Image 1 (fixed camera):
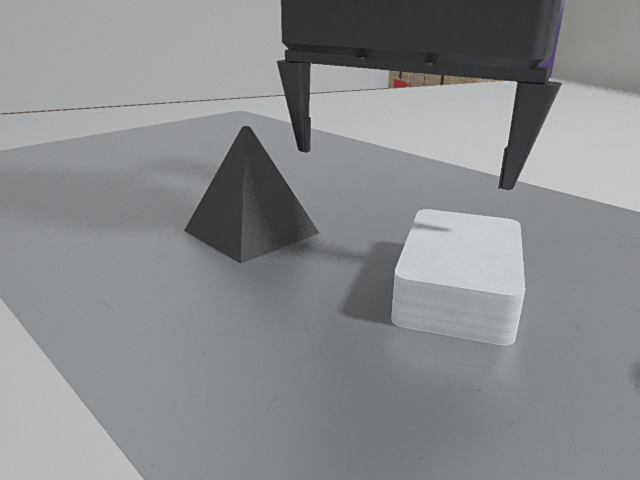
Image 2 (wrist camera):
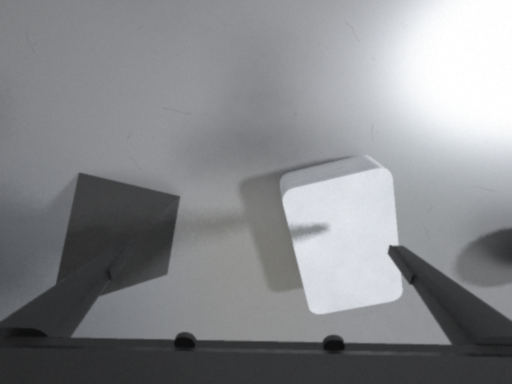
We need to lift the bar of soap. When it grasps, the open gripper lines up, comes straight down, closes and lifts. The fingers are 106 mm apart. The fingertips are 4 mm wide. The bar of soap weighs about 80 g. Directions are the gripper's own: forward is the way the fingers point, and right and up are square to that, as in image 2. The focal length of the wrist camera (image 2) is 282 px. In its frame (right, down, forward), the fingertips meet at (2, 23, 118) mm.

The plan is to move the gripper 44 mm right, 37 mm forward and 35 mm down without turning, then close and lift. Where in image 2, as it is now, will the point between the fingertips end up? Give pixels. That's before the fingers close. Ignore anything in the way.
(335, 264)

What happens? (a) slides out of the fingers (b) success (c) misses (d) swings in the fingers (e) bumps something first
b

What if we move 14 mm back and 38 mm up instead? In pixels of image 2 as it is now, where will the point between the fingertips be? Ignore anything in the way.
(260, 169)
